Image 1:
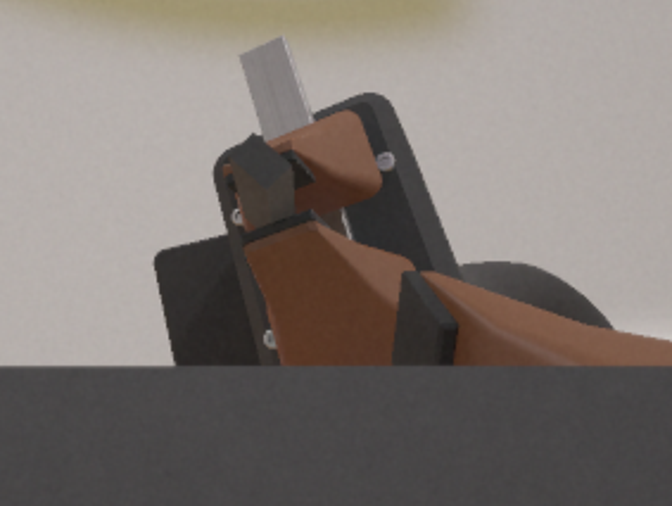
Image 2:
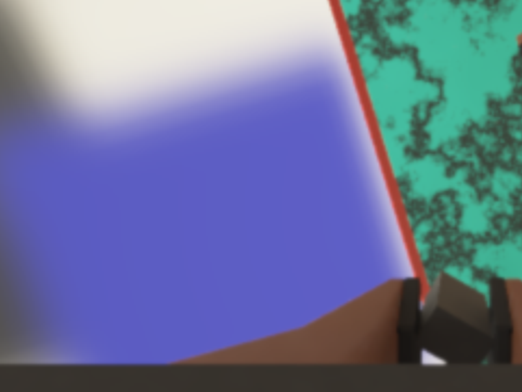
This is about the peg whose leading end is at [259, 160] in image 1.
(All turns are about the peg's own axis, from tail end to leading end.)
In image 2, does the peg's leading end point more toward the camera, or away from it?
Away
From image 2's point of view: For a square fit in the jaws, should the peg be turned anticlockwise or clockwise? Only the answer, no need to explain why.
Anticlockwise
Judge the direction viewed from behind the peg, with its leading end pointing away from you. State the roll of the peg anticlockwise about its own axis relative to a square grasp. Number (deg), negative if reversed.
-30
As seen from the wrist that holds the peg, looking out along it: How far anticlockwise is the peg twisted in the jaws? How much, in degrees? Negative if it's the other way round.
-30
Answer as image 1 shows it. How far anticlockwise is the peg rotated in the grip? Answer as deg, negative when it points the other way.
30
